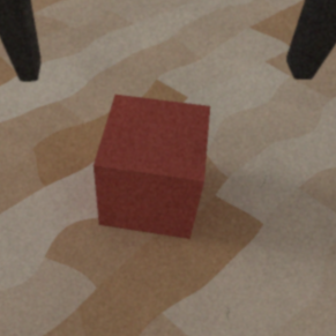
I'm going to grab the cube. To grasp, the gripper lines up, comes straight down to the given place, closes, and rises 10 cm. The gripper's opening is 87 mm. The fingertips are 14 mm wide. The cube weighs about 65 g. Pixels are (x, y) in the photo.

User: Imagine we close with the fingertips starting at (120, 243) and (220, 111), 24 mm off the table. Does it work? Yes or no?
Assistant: Yes
